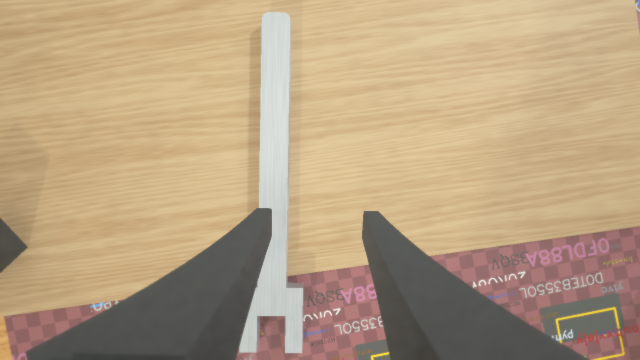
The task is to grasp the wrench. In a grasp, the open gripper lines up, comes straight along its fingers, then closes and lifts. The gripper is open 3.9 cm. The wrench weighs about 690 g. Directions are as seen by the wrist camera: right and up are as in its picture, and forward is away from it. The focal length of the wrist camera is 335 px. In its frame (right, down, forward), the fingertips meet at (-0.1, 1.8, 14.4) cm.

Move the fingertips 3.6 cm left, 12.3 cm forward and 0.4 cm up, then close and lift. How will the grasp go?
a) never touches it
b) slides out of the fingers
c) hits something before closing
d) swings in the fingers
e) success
e

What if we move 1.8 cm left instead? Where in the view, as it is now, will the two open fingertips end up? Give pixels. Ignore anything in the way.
(229, 221) and (319, 223)

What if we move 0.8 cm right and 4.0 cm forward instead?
(296, 212) and (367, 214)
